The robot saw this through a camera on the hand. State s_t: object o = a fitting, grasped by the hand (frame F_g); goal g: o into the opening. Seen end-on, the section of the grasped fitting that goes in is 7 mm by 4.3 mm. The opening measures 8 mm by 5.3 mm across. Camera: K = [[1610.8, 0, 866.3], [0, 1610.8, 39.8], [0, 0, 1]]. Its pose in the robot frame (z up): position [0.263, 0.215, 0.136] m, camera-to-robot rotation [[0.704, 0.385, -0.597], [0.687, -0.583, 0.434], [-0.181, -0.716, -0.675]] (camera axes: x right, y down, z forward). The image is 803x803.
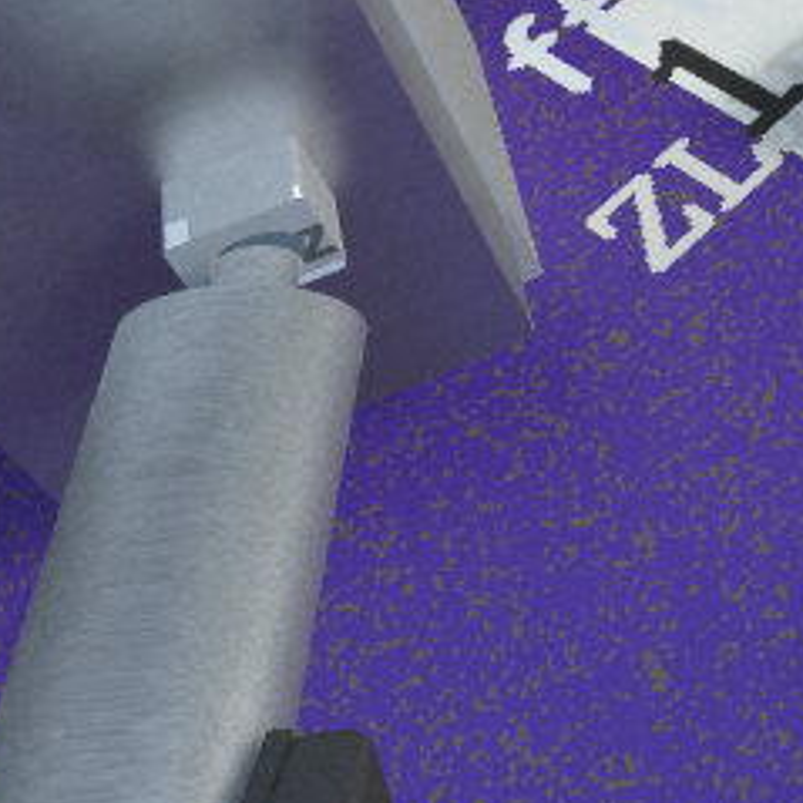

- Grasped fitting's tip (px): (260, 261)
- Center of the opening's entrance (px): (257, 259)
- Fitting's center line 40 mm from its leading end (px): (138, 753)
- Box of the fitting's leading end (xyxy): [217, 244, 303, 278]
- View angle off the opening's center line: 43.9°
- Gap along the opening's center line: 0.16 cm
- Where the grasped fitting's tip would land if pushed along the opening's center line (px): (259, 248)
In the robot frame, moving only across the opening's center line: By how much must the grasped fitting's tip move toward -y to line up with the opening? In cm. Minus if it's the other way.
0.06
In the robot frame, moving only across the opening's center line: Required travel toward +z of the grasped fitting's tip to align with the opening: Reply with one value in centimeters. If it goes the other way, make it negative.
-0.11
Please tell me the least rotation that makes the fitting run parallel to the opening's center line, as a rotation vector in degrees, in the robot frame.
[-1, -2, 17]
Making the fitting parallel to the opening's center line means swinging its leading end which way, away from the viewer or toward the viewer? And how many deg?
Away, 7.5°
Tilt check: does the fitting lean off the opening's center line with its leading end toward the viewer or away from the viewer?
Toward
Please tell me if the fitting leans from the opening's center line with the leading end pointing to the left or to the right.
Right
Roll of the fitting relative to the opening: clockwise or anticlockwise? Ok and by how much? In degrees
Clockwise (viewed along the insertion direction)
Clockwise, 6.7°
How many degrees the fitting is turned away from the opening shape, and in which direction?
6.7° clockwise
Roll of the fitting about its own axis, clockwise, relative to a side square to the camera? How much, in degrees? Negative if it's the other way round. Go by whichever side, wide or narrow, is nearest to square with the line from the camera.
-26.0
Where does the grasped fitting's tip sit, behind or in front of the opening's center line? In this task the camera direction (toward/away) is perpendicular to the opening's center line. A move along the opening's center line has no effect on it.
In front
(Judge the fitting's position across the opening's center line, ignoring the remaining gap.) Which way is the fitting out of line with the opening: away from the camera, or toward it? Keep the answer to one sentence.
It is out of line toward the camera.
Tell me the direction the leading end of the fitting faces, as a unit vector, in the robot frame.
[-0.75, 0.67, 0.03]
